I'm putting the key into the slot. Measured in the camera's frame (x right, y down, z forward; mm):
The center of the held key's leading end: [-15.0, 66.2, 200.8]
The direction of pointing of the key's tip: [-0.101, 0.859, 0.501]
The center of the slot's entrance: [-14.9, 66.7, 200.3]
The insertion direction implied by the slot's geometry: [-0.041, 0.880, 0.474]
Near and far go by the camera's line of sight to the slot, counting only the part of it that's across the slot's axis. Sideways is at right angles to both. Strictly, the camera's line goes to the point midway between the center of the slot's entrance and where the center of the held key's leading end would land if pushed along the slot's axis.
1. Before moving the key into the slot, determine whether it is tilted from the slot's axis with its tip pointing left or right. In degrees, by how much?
3° left
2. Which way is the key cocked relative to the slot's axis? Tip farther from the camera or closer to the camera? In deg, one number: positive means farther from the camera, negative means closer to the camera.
2
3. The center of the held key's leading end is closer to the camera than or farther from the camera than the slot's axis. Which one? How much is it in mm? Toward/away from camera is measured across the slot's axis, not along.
0.6 mm farther
